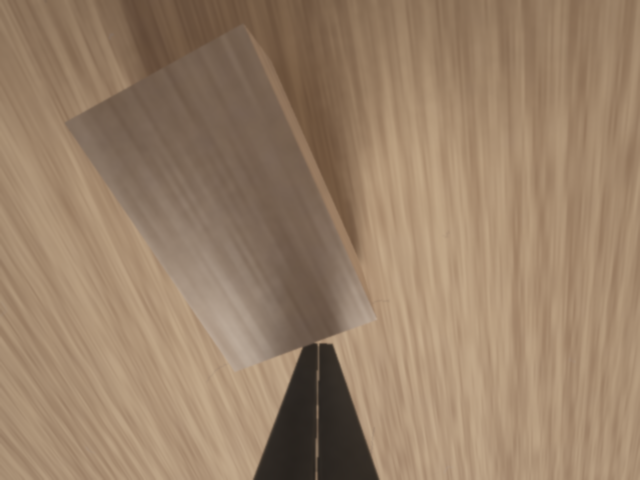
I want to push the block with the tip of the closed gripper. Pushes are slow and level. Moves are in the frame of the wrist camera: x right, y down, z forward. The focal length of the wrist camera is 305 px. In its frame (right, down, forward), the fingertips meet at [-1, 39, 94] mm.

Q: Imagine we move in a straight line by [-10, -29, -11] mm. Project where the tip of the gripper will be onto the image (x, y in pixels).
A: [281, 274]

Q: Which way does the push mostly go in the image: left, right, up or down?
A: up

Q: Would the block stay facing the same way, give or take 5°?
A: Yes.
